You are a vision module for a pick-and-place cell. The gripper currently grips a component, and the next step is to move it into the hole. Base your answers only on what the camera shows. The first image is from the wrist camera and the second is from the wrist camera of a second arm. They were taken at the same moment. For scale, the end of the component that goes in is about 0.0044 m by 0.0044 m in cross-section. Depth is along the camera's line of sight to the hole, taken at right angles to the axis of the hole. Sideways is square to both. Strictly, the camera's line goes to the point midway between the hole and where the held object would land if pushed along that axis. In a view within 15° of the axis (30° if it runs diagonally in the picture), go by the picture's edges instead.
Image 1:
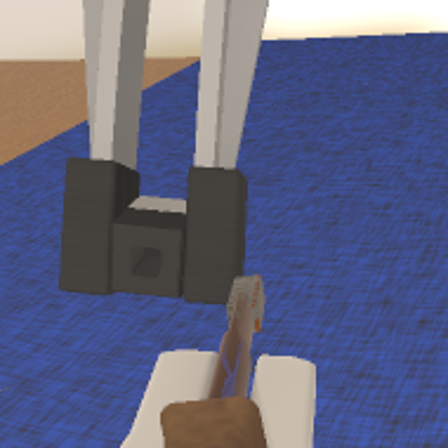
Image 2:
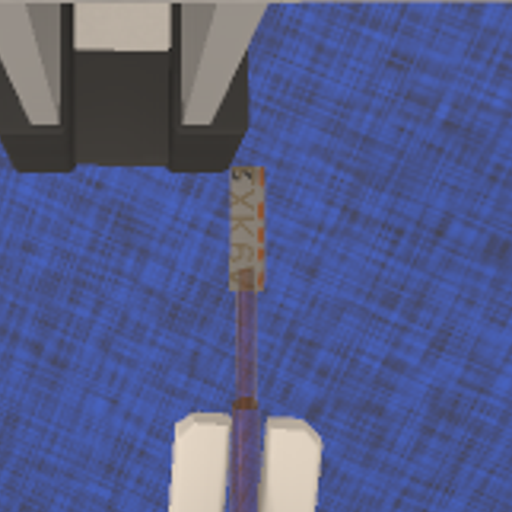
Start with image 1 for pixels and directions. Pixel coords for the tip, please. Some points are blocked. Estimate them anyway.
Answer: [249, 288]
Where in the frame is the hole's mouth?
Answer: [145, 262]
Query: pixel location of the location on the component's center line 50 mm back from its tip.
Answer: [224, 415]
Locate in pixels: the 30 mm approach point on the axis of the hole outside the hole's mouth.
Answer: [106, 319]
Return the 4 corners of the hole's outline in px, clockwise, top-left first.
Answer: [131, 245], [161, 249], [160, 278], [130, 275]
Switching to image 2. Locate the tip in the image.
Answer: [248, 166]
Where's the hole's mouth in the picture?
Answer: [120, 164]
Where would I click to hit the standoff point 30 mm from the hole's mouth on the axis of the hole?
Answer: [118, 395]
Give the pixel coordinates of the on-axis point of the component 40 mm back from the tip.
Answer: [245, 467]
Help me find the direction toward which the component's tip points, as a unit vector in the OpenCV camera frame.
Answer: [0.01, -1.00, -0.02]
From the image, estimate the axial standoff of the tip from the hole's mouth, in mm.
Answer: 0.2 mm
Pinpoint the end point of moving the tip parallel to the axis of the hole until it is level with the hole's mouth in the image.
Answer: [248, 165]
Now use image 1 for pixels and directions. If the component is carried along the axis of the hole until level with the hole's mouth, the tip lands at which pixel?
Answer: [250, 288]
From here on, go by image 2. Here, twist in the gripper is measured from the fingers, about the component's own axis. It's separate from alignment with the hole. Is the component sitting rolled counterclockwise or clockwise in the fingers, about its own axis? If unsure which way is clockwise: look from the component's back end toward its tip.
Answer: Counterclockwise
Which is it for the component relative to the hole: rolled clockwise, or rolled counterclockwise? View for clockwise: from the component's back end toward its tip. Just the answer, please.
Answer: Counterclockwise
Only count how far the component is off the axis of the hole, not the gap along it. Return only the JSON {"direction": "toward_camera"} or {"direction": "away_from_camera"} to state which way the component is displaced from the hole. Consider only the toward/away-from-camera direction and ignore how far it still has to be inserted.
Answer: {"direction": "away_from_camera"}
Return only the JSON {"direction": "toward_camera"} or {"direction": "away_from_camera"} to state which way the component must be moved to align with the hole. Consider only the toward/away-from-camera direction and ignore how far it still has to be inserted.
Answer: {"direction": "toward_camera"}
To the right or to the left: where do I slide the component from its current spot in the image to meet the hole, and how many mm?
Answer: To the left, 16.9 mm
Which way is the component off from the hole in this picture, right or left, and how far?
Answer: Right, 16.9 mm
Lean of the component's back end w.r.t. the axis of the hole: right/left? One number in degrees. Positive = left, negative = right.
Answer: 0.0
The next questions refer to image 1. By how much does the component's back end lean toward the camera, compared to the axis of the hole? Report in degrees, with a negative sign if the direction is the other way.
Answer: 0.0
